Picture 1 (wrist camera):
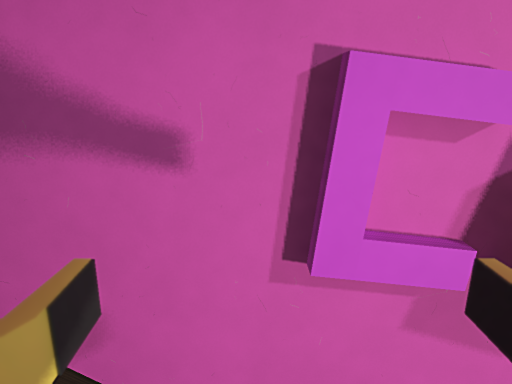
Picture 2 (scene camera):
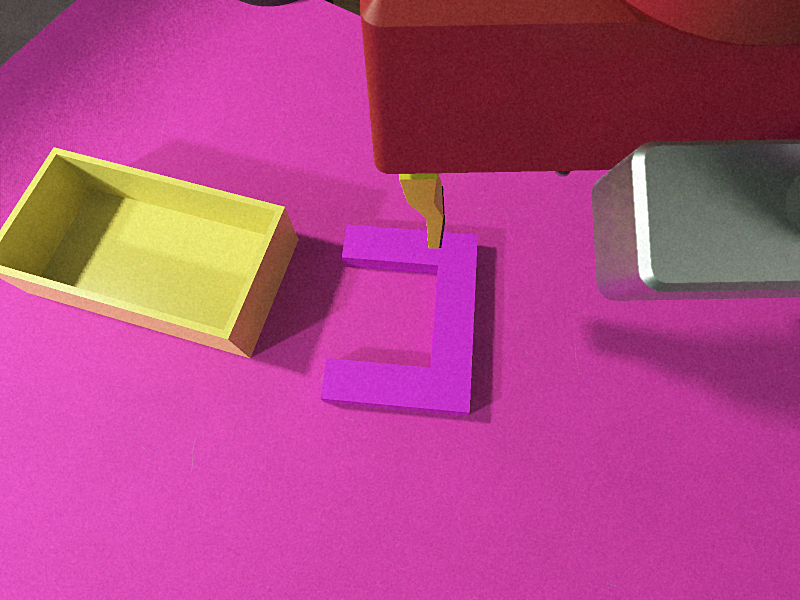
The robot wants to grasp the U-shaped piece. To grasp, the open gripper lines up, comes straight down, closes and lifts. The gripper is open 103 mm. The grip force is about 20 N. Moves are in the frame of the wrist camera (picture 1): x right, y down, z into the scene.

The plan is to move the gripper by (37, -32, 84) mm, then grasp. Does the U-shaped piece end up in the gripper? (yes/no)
yes

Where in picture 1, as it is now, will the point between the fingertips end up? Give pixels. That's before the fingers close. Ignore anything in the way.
(344, 180)
